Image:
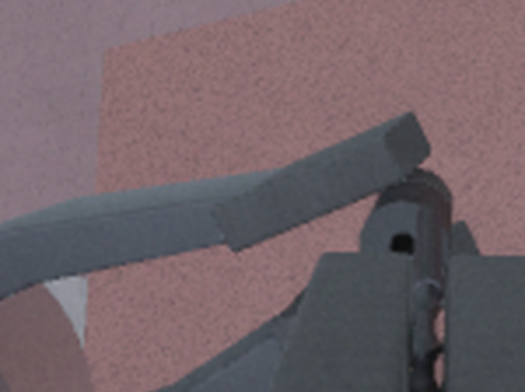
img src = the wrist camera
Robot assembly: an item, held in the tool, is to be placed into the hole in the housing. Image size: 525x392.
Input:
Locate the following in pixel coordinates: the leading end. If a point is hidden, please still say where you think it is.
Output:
[429, 215]
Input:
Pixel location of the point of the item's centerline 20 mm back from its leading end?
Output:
[428, 269]
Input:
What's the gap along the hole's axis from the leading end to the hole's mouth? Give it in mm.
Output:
10.0 mm
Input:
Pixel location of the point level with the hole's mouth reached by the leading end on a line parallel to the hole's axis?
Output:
[432, 199]
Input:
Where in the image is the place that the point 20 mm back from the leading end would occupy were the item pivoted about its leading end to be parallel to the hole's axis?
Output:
[419, 258]
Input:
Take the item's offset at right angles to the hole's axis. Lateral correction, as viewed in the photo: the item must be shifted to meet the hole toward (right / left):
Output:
Left
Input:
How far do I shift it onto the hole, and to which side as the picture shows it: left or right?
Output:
2.6 mm to the left
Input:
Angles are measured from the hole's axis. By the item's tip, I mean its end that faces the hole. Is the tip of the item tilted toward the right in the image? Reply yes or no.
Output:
no
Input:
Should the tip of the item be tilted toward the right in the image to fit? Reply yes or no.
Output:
yes
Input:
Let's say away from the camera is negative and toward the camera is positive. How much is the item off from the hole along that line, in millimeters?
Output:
+8.3 mm
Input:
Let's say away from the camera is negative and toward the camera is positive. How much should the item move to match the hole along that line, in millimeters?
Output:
-8.3 mm
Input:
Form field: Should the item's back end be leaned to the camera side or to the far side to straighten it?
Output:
The back end should be leaned 3° to the camera side.
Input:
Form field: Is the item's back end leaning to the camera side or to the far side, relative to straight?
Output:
The back end leans 3° to the far side.
